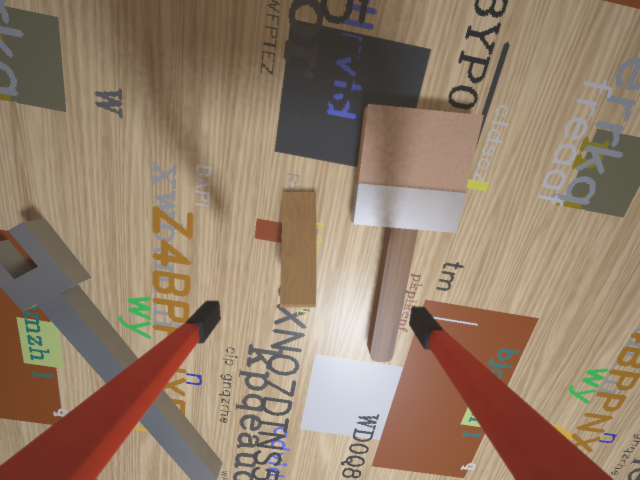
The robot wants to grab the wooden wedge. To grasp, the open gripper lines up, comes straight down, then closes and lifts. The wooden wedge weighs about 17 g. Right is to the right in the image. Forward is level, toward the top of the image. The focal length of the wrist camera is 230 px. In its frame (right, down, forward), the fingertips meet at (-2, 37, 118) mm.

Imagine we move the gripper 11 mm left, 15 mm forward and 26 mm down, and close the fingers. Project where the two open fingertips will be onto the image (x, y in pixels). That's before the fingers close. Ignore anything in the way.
(217, 264) and (377, 269)

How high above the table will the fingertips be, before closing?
30 mm

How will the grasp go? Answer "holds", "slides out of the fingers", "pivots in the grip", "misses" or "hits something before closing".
misses

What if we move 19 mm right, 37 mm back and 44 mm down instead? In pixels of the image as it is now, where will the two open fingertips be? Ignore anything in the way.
(276, 322) and (407, 326)

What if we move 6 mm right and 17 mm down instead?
(243, 294) and (409, 298)
